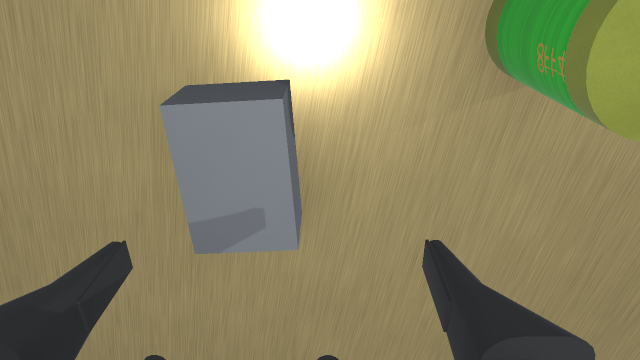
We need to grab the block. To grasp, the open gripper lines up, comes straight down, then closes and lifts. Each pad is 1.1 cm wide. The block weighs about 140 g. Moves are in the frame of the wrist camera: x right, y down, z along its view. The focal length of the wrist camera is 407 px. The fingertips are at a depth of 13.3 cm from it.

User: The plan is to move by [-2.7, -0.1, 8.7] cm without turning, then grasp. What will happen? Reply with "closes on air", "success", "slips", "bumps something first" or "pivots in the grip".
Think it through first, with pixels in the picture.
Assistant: Open fingertips: [154, 222] and [331, 221]
Their height above the table: 2.0 cm
Way in: clear.
The fingers overlap it by 1.7 cm from their tips.
Width at the pads: 5.2 cm
Once gripped, the pads press on it head-on.
Weight: about 140 g
Center of mass: [241, 167], 3.2 cm horizontally from the middle of where it's gripped
The pads can hold that.
Answer: success

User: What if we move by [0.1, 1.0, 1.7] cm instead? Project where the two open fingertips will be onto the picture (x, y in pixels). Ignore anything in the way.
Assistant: [153, 272] and [414, 272]

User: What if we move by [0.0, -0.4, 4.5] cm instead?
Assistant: [177, 227] and [397, 226]

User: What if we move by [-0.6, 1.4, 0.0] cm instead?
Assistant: [110, 295] and [403, 294]

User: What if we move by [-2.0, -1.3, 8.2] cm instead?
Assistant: [163, 202] and [345, 200]

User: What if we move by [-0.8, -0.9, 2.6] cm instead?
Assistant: [140, 218] and [385, 216]

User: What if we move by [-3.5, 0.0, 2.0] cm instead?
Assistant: [62, 244] and [317, 243]

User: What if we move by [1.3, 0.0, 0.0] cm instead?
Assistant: [169, 254] and [464, 253]
